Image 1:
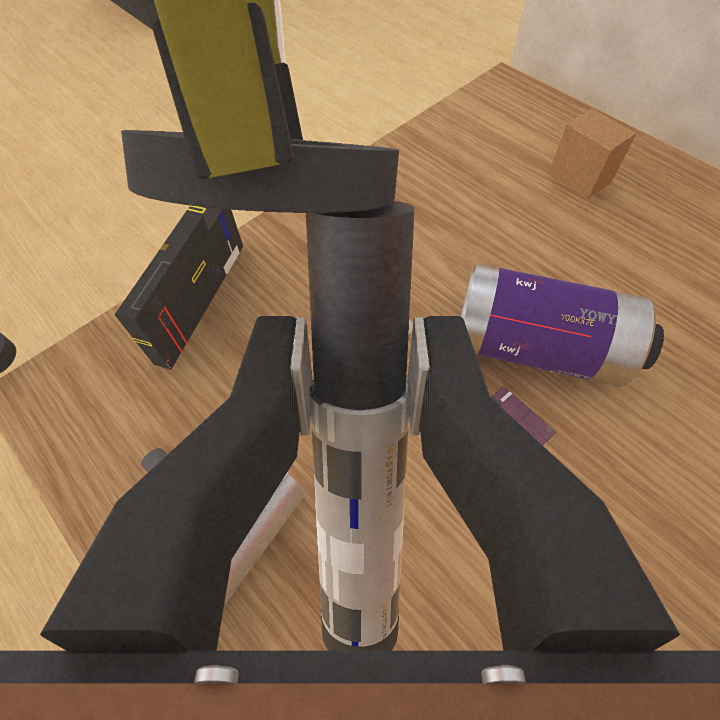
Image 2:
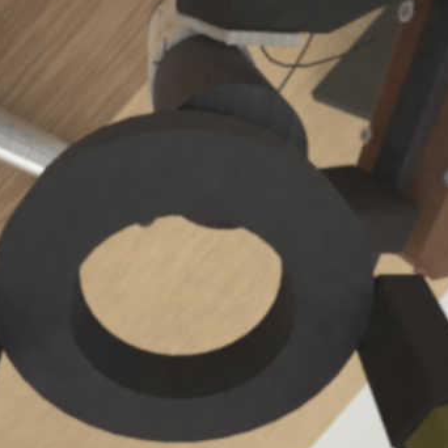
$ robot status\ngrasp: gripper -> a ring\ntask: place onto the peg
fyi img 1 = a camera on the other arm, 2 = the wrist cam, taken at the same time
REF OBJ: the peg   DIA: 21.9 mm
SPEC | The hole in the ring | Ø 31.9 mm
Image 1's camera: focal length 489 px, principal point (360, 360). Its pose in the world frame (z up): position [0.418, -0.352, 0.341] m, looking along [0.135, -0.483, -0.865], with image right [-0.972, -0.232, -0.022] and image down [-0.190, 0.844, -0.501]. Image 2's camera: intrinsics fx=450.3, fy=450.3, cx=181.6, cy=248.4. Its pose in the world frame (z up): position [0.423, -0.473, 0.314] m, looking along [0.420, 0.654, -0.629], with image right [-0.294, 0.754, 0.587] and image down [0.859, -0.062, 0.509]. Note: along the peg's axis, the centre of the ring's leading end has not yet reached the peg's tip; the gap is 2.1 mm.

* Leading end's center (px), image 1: (267, 192)
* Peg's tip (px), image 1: (359, 207)
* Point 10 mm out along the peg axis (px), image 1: (359, 153)
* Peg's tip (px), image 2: (231, 163)
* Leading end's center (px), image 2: (181, 279)
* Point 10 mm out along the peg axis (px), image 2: (243, 195)
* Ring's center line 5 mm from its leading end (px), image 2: (182, 297)
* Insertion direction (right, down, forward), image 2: [-0.06, -0.55, 0.83]
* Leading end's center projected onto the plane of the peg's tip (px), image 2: (180, 271)
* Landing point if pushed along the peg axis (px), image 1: (268, 202)
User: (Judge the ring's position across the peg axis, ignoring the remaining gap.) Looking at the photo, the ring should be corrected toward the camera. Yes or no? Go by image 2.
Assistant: Yes
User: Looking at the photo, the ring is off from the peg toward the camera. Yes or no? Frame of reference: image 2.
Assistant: No
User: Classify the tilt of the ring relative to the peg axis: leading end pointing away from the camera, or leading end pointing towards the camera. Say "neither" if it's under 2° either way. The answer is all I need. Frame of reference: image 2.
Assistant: Away
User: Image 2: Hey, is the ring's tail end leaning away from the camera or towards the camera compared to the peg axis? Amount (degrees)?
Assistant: Towards, 4°
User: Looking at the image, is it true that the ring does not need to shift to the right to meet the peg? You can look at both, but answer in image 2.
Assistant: No
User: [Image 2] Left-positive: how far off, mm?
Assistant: 11 mm
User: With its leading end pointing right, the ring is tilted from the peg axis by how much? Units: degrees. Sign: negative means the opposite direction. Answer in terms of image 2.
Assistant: 1
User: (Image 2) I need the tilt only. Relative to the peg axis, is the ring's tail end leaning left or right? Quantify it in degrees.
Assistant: Left, 1°
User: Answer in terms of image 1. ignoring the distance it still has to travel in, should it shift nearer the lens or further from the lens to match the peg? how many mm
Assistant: nearer the lens, 7 mm
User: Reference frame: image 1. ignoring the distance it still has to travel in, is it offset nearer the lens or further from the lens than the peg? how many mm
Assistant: further from the lens, 7 mm
